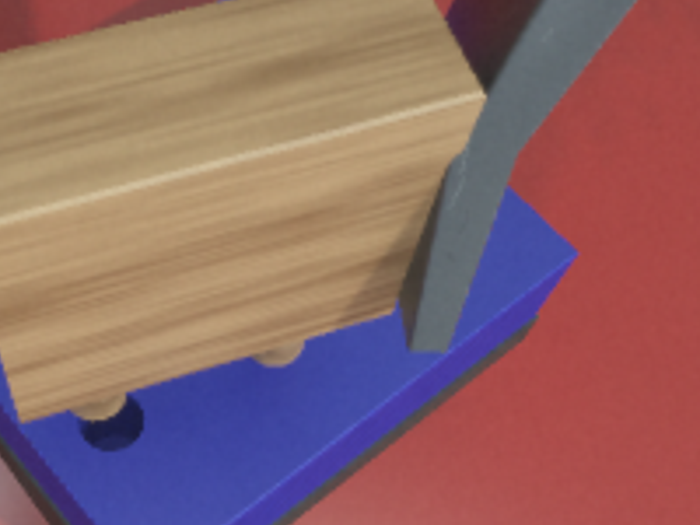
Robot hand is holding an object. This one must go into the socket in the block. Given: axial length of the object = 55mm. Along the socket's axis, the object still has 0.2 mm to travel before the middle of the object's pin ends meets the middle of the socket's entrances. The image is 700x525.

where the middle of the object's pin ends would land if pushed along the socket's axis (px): (185, 367)
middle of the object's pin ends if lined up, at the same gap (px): (186, 366)
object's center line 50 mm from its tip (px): (201, 120)
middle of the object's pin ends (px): (185, 366)

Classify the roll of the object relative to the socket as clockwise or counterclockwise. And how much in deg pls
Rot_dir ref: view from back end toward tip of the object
clockwise, 20 deg

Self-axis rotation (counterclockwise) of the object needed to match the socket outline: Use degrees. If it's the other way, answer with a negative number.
+20

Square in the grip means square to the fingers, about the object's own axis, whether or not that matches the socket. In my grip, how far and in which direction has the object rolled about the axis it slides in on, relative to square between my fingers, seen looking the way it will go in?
20° counterclockwise

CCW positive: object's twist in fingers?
+20°
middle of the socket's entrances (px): (186, 367)

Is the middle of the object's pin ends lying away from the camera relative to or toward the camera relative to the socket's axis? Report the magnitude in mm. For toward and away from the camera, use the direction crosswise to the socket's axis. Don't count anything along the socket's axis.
0 mm
